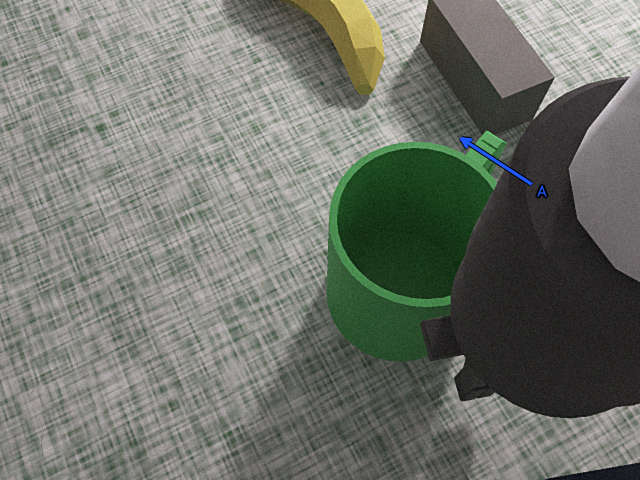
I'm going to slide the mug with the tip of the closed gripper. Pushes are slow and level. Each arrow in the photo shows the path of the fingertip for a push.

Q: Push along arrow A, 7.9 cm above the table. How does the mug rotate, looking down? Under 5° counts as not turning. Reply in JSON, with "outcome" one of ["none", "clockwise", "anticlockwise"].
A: {"outcome": "anticlockwise"}
